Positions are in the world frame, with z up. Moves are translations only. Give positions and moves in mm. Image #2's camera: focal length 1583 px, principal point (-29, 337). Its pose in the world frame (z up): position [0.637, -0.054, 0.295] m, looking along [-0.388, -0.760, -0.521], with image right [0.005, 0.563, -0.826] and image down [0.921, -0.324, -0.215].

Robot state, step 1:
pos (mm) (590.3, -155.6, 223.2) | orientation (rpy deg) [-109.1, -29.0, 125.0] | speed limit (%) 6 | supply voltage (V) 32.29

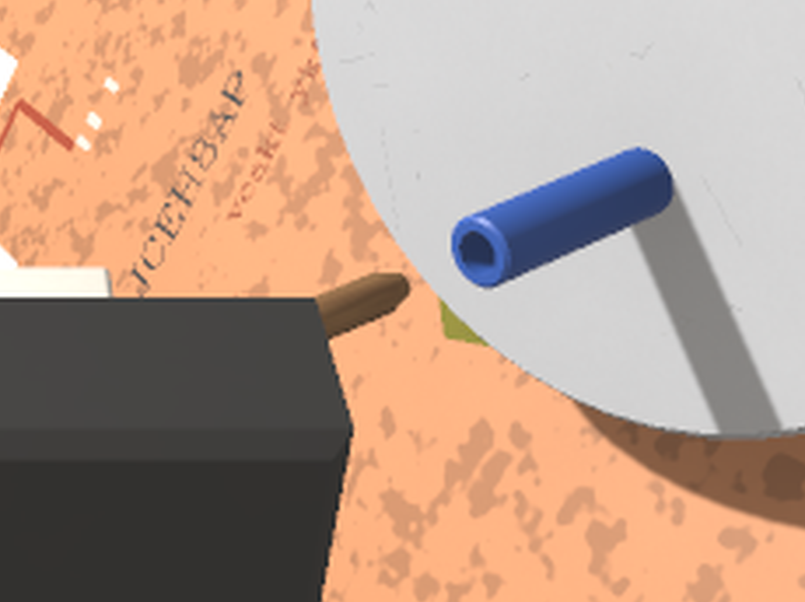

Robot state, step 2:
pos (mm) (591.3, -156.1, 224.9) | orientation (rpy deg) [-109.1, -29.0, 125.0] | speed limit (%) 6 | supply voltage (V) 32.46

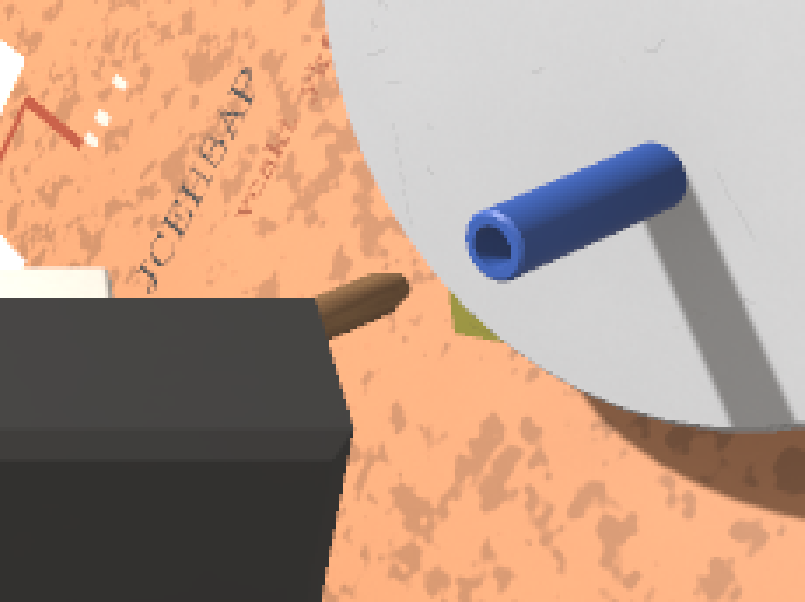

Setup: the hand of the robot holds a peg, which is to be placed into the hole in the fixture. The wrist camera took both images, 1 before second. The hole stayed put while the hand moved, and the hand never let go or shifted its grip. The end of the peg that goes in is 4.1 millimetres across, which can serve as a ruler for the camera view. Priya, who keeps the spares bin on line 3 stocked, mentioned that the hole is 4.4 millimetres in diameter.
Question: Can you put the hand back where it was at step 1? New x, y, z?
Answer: (590.3, -155.6, 223.2)

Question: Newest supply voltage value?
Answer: 32.46 V
